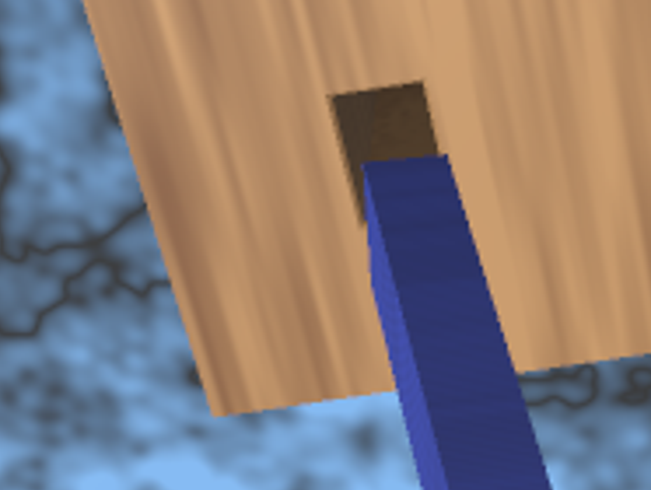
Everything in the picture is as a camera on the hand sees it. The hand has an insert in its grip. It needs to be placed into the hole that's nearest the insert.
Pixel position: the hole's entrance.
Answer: (392, 155)
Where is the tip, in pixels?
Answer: (407, 216)
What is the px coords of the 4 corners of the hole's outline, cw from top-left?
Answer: (331, 98), (422, 83), (451, 211), (363, 225)
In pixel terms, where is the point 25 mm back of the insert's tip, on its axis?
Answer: (472, 450)
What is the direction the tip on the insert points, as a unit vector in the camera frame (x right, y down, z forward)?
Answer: [-0.19, -0.64, 0.75]
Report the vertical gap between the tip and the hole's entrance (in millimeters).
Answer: 8 mm
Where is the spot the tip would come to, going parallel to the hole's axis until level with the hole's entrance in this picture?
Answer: (412, 146)
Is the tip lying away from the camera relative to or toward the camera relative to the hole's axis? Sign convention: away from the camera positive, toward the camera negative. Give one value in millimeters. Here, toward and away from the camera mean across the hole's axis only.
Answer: -1
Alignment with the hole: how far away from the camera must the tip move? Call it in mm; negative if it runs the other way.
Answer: 1
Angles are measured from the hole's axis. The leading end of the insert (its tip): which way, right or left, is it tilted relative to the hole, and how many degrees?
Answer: Left, 10°
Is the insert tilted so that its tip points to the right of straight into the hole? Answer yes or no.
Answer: no
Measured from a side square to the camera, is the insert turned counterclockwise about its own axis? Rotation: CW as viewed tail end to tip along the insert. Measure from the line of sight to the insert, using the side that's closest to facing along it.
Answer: No
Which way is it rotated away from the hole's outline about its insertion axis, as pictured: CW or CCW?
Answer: CW
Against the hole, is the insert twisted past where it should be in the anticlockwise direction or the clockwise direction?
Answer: clockwise
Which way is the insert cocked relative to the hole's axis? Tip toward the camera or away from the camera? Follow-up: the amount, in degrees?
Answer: Away, 2°
